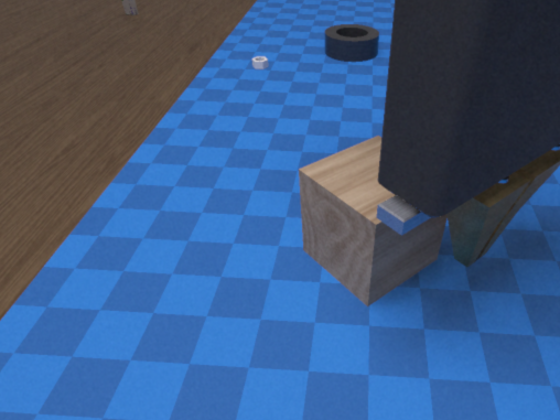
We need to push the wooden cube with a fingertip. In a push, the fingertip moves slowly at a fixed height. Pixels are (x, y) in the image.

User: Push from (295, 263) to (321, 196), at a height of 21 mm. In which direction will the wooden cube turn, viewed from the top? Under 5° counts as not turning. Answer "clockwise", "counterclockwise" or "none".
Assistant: clockwise
